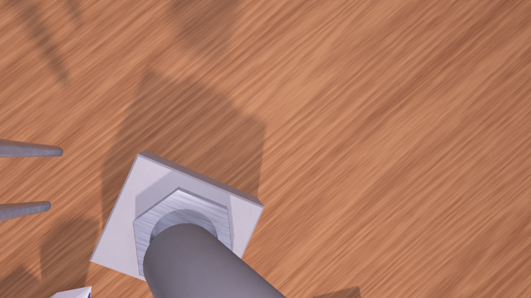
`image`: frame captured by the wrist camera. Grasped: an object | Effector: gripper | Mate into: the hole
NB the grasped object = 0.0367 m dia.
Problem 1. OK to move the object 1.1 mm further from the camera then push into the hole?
No. Swing the object's rear end 18° to the left, pivoting on its tip. Then make that move, and push it straight in.

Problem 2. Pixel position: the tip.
(182, 260)

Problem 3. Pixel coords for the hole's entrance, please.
(184, 242)

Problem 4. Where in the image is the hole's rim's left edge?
(149, 238)

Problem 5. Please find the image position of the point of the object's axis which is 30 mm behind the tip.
(201, 285)

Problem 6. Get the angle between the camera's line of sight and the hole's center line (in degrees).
17°

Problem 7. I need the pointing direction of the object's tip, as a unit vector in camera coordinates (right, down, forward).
[-0.45, -0.09, 0.89]

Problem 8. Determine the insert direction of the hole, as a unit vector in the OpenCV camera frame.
[-0.16, -0.06, 0.99]

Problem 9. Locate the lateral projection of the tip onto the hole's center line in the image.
(180, 262)

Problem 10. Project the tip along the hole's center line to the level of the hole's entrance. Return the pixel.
(185, 240)
